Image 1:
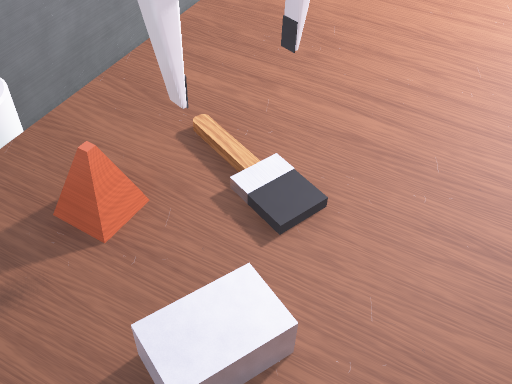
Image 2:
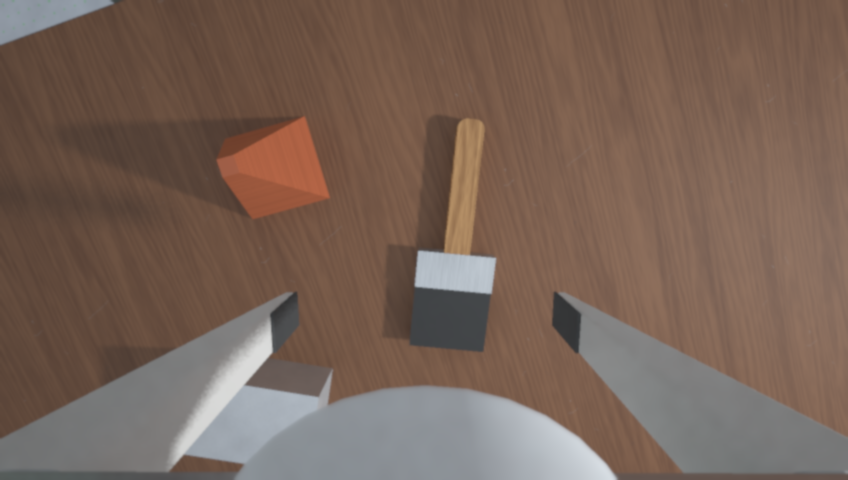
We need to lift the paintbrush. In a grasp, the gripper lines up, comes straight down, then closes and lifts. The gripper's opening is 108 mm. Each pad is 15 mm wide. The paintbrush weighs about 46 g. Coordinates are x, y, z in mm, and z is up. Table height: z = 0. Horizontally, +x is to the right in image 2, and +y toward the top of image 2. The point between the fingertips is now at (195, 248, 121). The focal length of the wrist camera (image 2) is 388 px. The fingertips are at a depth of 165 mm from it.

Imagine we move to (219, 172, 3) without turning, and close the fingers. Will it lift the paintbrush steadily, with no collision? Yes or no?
No
